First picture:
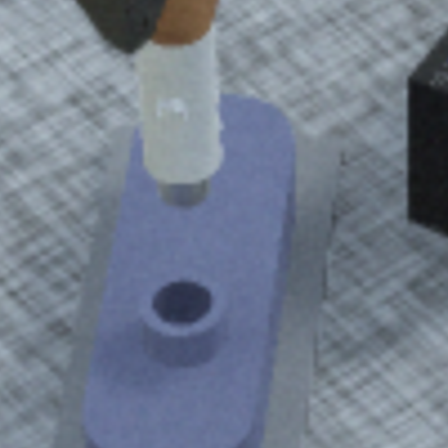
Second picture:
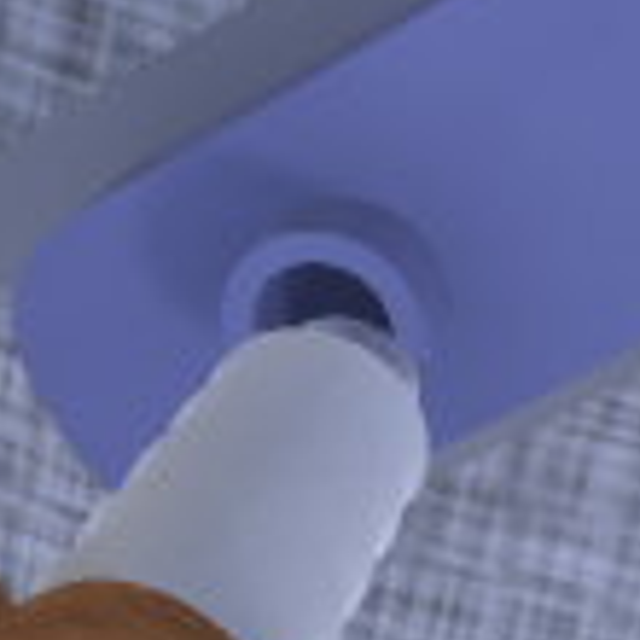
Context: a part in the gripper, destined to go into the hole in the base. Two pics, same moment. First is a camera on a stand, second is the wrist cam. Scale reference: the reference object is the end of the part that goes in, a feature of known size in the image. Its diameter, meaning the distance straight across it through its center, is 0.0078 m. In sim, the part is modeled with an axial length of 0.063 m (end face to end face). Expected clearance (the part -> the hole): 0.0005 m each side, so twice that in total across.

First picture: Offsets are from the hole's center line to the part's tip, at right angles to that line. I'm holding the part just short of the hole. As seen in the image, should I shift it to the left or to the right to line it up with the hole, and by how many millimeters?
To the left, 1.3 mm
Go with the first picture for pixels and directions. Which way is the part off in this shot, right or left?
It's off to the right.
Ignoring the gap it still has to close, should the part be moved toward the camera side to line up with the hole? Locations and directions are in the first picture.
Yes
